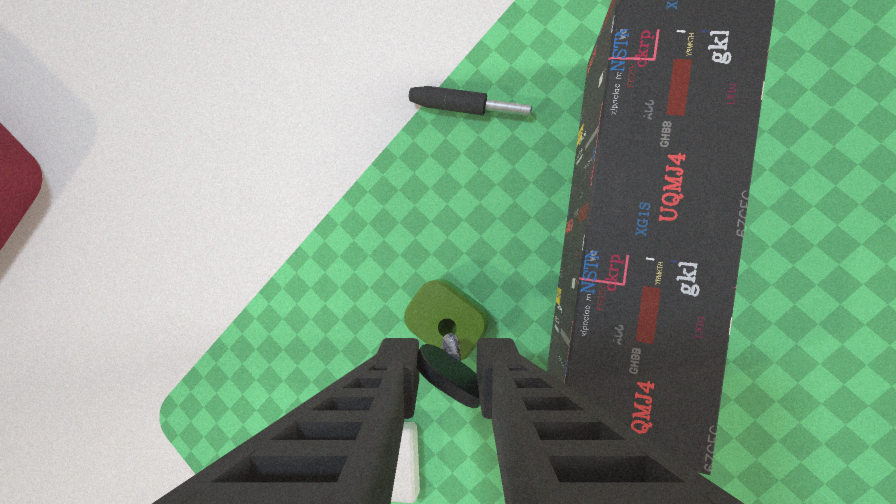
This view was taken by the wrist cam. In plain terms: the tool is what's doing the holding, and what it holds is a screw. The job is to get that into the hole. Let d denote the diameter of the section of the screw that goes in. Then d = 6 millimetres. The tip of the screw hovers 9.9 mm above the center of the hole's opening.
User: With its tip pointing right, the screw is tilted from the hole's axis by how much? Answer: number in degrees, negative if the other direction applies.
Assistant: -10

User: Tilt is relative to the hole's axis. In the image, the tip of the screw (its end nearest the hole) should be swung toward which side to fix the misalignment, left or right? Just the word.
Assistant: right

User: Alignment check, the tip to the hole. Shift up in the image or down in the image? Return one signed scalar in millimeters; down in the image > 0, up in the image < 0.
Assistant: -2.6

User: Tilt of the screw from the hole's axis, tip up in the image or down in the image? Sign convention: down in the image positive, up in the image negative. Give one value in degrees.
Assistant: -10

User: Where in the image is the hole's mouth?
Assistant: [447, 327]

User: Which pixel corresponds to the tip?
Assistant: [450, 341]

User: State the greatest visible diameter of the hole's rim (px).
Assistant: 20

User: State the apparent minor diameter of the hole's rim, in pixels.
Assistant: 19

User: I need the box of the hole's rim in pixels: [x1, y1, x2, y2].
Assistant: [437, 318, 456, 337]

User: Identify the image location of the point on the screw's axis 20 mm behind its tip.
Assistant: [451, 369]

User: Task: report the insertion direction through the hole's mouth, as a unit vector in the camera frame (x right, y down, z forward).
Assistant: [0.18, 0.02, 0.98]

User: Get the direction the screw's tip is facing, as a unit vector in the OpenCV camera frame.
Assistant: [0.00, -0.15, 0.99]

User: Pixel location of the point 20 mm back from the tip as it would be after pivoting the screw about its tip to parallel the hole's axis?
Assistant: [438, 357]
